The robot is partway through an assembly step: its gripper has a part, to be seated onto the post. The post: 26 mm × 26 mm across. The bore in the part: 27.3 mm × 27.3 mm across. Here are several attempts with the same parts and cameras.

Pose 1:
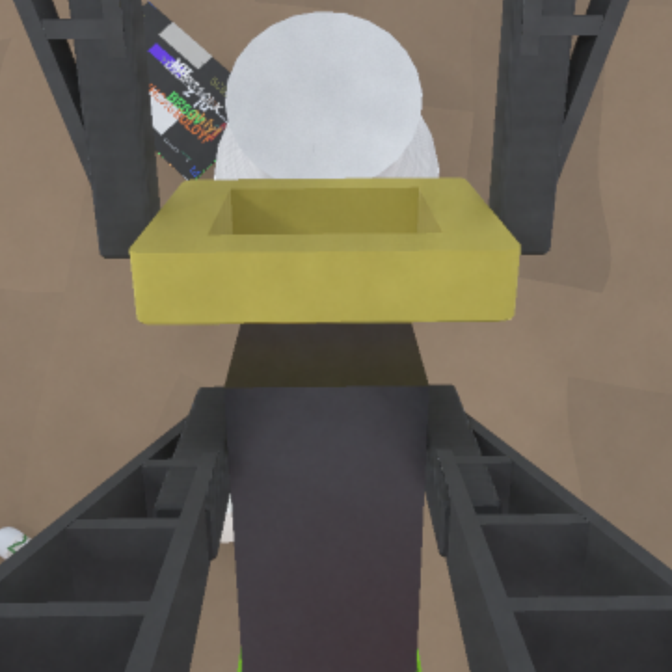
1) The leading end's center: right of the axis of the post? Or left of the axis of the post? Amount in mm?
0.0 mm
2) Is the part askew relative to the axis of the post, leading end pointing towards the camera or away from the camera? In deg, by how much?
0°
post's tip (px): (326, 349)
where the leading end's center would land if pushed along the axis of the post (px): (326, 349)
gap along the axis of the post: 11.4 mm

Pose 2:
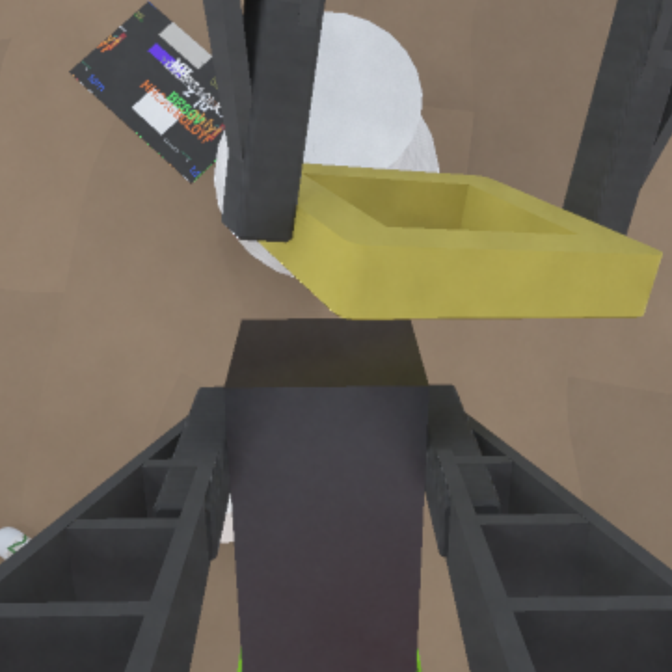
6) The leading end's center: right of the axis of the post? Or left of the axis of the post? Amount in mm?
13.1 mm right
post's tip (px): (326, 349)
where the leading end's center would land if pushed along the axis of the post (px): (419, 343)
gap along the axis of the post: 11.8 mm

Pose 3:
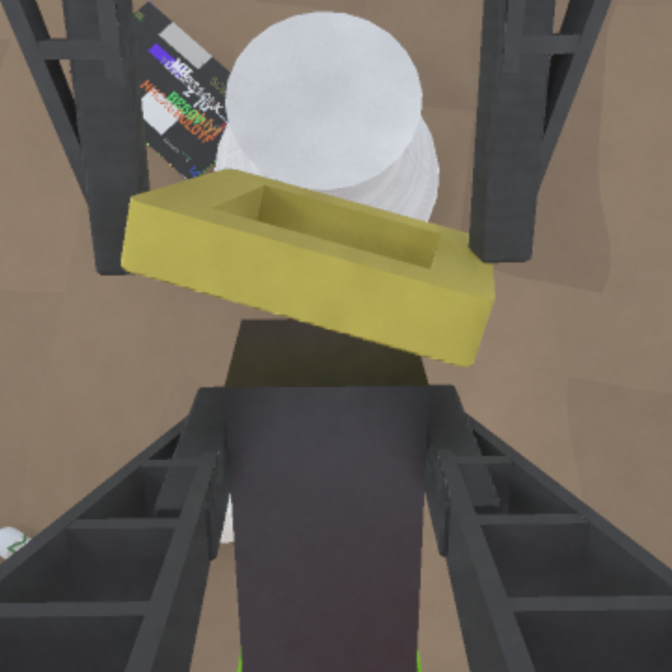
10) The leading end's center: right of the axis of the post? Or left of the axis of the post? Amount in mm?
0.3 mm left
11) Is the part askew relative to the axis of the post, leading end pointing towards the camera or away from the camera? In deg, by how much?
3° towards
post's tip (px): (326, 349)
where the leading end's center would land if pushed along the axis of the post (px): (323, 344)
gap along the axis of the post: 9.3 mm

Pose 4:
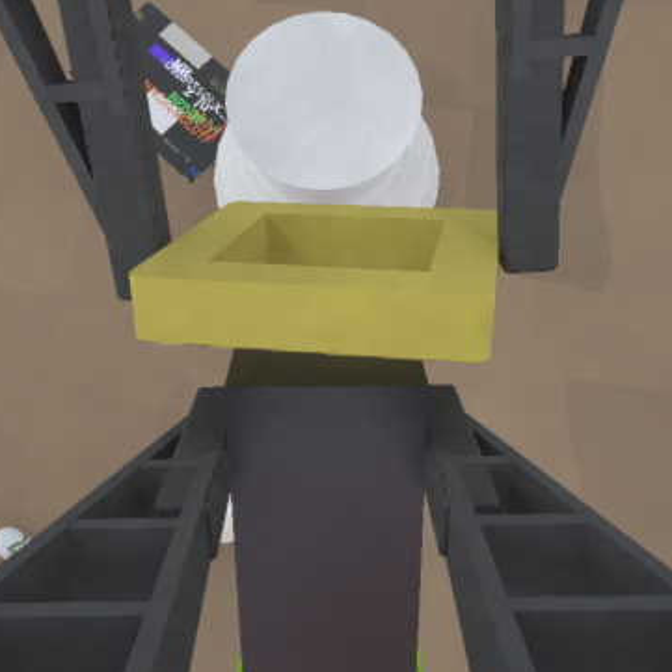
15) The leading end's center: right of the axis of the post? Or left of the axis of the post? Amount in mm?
1.6 mm right
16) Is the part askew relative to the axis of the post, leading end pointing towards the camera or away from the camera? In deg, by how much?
0°
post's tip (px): (326, 349)
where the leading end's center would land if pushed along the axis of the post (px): (337, 343)
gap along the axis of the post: 6.9 mm

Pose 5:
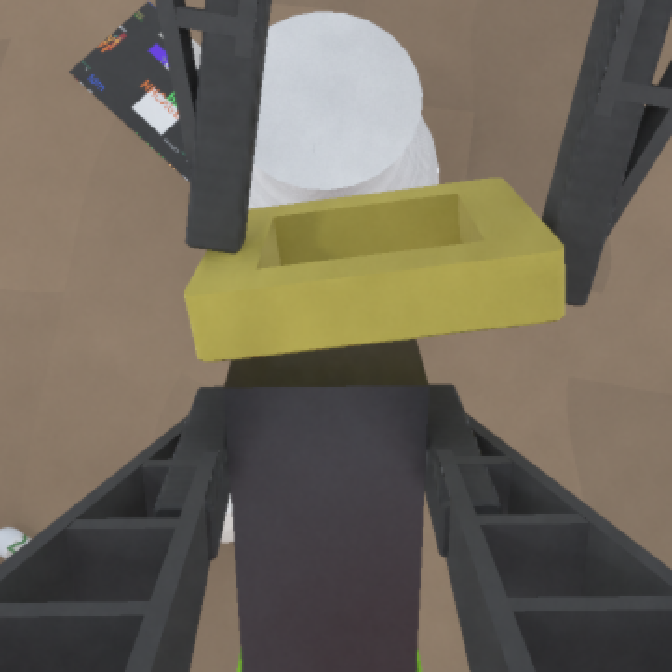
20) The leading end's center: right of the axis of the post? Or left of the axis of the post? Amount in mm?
6.5 mm right
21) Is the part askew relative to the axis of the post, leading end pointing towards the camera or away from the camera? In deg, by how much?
0°
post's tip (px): (326, 349)
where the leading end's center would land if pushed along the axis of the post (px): (372, 346)
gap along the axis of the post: 8.7 mm

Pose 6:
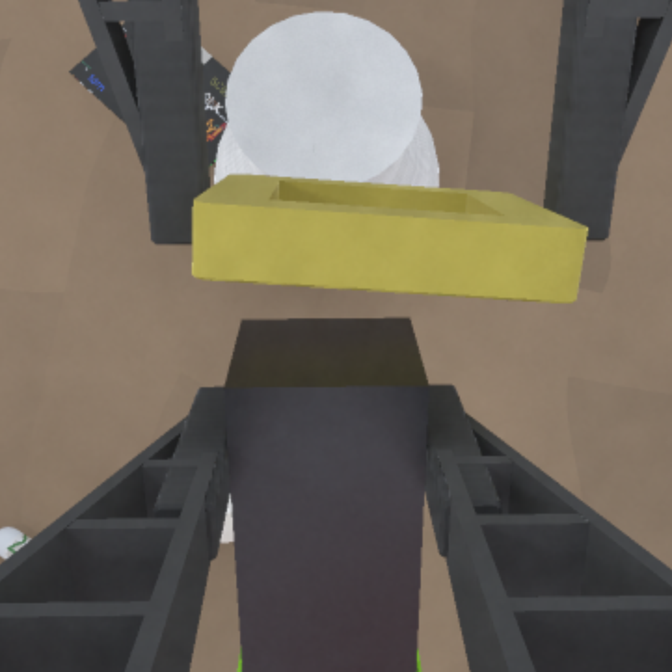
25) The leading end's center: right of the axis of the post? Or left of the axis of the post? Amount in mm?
6.6 mm right
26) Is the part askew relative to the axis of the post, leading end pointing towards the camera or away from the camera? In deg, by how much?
6° towards
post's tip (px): (326, 349)
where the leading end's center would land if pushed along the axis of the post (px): (373, 350)
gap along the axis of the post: 13.0 mm

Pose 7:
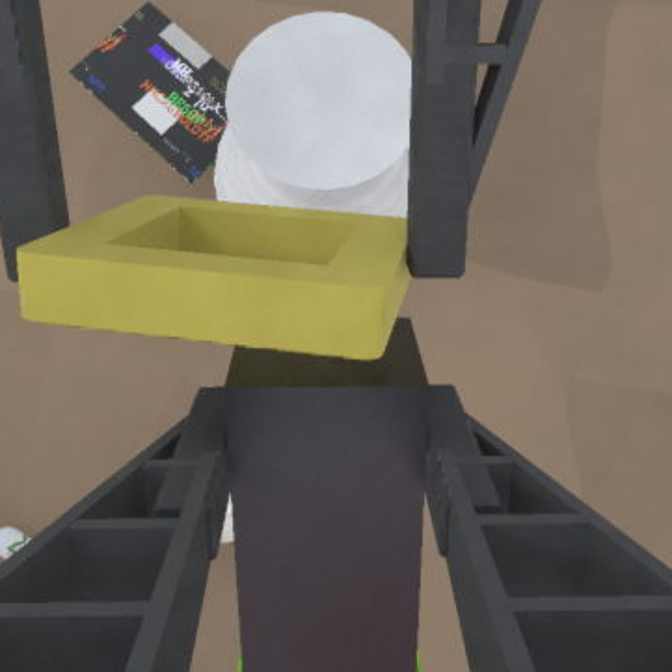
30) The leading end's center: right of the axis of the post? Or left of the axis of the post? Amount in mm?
11.2 mm left
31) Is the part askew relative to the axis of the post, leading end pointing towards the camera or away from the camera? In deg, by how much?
2° towards
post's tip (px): (326, 349)
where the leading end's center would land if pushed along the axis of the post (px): (245, 350)
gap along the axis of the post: 8.3 mm

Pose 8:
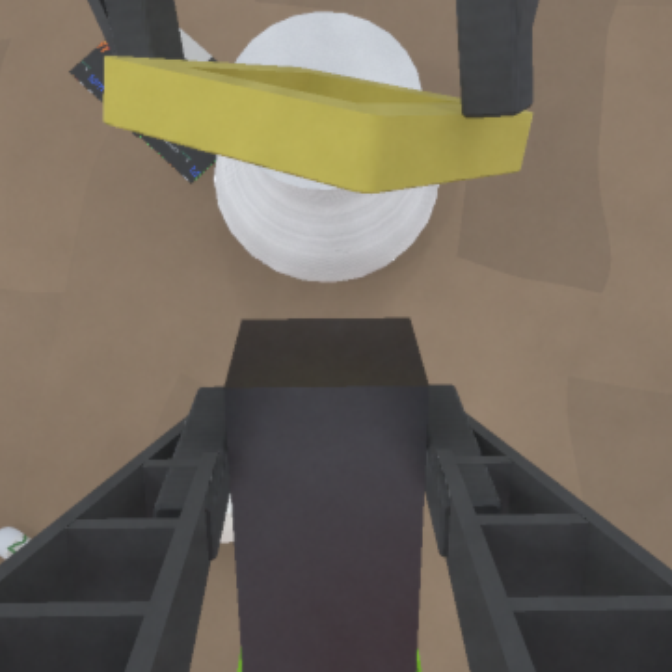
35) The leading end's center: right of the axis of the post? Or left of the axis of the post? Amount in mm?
0.3 mm left
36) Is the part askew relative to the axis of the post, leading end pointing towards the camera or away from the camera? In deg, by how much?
0°
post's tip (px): (326, 349)
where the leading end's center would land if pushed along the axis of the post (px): (323, 323)
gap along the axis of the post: 25.7 mm
